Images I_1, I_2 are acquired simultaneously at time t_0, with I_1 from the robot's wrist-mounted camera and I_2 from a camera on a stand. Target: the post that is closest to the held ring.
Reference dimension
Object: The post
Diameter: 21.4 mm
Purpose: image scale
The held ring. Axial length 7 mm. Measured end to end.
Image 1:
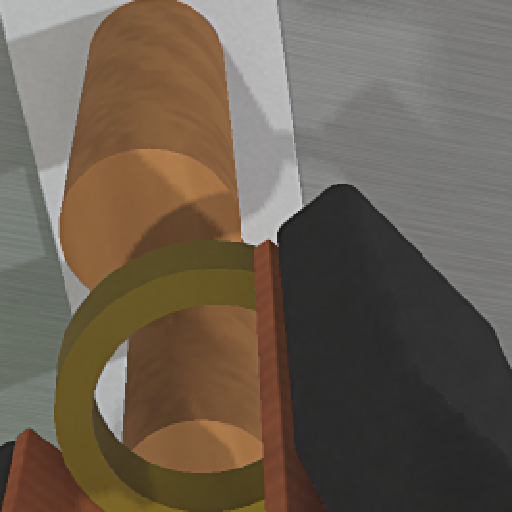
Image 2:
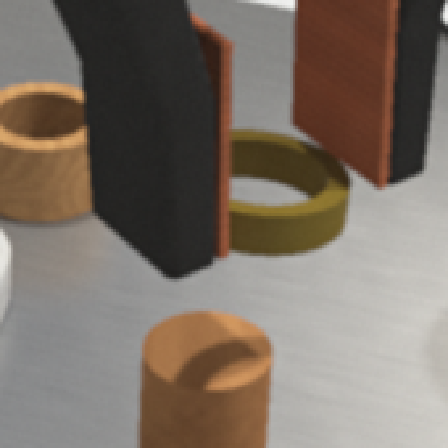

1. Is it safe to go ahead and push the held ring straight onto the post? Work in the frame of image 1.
Not yet. Tilt the held ring's back end 3° to the left and 5° further from the camera, pivoting on its leading end. Shift the held ring 6.1 mm to the left and 1.4 mm nearer to the camera. Then push it straight on.
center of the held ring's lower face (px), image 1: (206, 377)
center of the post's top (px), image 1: (150, 232)
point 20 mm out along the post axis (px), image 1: (146, 322)
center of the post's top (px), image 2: (207, 349)
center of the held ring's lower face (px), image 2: (253, 210)
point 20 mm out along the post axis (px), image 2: (213, 245)
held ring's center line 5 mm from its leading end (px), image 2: (256, 182)
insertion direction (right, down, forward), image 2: [-0.06, 0.92, 0.38]
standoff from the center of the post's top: 28.1 mm
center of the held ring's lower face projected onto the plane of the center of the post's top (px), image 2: (243, 359)
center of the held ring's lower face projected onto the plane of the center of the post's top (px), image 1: (201, 243)
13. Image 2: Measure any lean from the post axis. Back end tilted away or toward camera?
away
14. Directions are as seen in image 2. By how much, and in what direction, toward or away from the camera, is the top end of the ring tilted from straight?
5° away from the camera
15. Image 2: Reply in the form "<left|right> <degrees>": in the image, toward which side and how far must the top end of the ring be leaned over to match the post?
left 3
